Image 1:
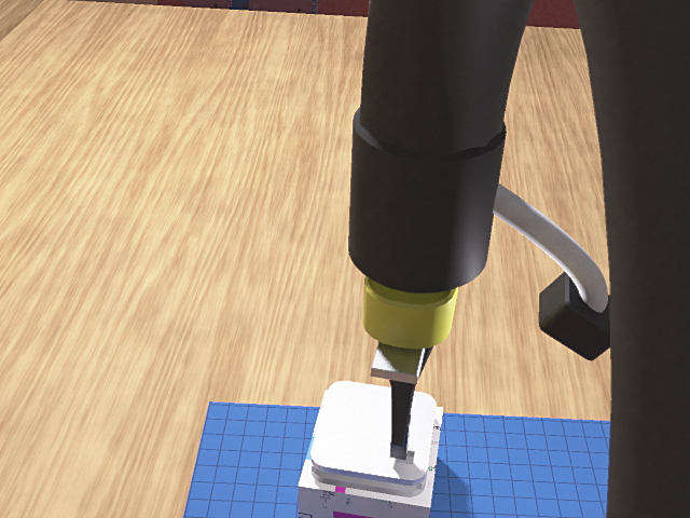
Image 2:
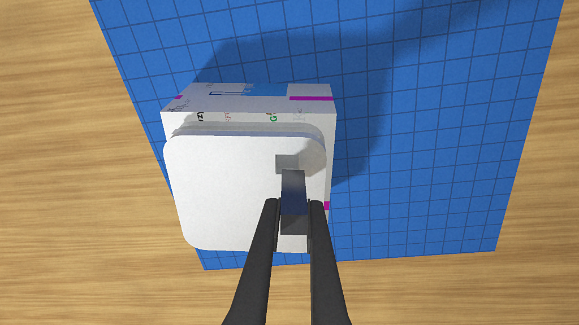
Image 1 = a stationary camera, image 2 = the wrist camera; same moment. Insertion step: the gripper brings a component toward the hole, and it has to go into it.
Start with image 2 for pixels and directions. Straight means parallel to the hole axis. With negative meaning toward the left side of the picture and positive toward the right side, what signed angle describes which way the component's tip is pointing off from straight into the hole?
-3°

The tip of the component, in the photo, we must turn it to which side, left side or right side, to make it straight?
right

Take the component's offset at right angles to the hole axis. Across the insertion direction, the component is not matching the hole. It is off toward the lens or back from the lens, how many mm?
Back from the lens, 3.8 mm.

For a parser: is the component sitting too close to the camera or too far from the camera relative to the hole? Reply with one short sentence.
It is too far from the camera.

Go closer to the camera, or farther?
Closer.

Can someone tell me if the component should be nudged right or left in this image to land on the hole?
It should be nudged left.

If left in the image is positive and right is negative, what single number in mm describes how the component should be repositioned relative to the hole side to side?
+2.9 mm

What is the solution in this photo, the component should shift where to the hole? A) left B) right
A
